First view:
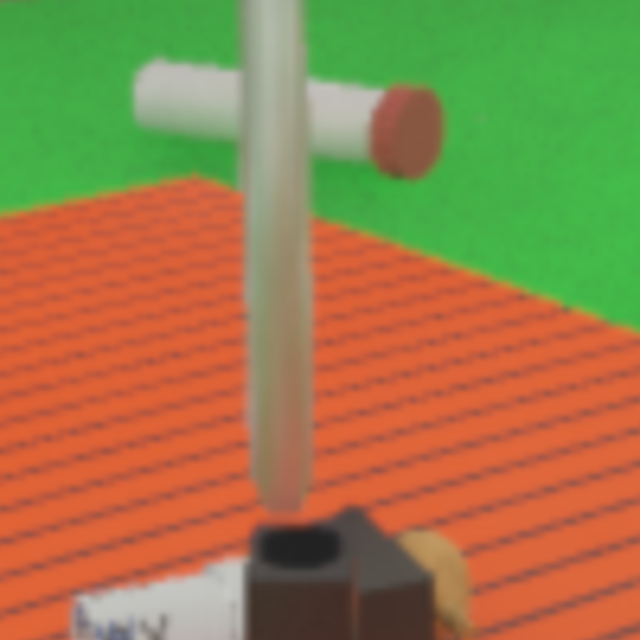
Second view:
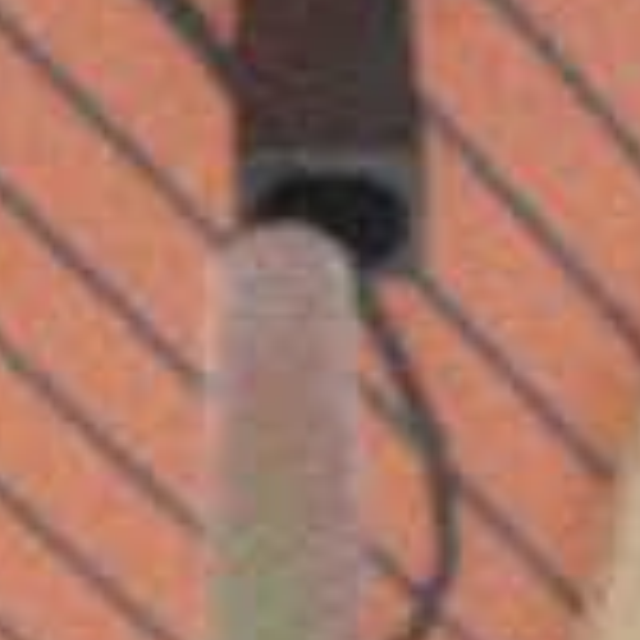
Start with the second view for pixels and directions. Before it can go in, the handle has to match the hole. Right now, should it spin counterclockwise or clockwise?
clockwise

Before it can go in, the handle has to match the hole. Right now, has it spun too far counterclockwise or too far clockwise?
counterclockwise

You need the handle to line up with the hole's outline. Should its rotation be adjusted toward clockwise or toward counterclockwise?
It should be adjusted toward clockwise.

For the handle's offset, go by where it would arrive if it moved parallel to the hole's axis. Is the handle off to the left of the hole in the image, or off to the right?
It's off to the left.

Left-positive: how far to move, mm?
-3.5 mm

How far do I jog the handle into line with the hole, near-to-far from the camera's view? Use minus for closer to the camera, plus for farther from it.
+1.7 mm

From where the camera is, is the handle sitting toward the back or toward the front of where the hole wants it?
front
